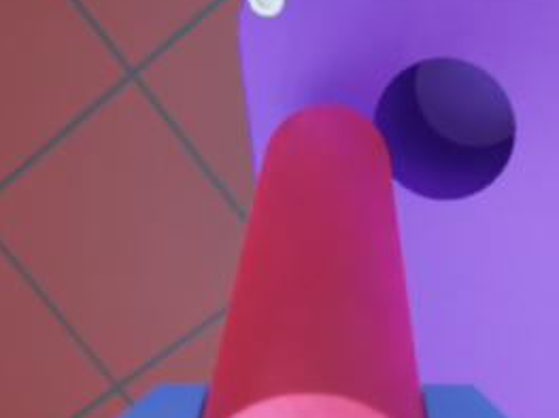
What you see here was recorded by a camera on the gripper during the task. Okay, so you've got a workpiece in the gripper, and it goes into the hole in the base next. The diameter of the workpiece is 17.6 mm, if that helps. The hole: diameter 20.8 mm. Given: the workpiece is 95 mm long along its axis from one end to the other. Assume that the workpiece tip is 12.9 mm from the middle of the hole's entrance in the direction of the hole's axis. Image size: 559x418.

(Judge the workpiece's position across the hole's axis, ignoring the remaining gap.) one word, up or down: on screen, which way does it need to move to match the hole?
up
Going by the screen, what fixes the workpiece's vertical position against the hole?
Bring it higher
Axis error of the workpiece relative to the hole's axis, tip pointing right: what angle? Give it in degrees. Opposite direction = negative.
-13
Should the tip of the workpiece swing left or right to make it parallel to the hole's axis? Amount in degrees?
13° right
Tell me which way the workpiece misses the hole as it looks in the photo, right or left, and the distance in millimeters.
Left, 14.4 millimeters
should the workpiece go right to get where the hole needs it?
yes
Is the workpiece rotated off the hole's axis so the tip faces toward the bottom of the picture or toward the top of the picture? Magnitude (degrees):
1° up
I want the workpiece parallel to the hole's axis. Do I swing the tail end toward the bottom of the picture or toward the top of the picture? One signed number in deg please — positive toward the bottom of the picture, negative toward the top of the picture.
-1
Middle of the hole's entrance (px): (443, 130)
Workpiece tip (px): (326, 167)
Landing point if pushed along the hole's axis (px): (346, 147)
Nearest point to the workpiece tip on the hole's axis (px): (429, 150)
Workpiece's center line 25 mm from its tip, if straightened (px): (278, 215)
